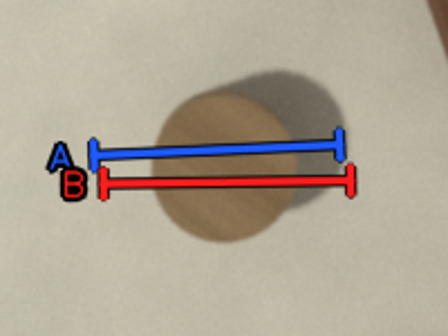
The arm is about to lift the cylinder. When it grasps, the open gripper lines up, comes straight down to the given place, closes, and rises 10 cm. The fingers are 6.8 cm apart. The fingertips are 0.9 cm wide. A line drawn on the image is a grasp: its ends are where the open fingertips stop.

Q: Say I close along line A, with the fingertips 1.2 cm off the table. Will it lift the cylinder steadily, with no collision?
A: Yes
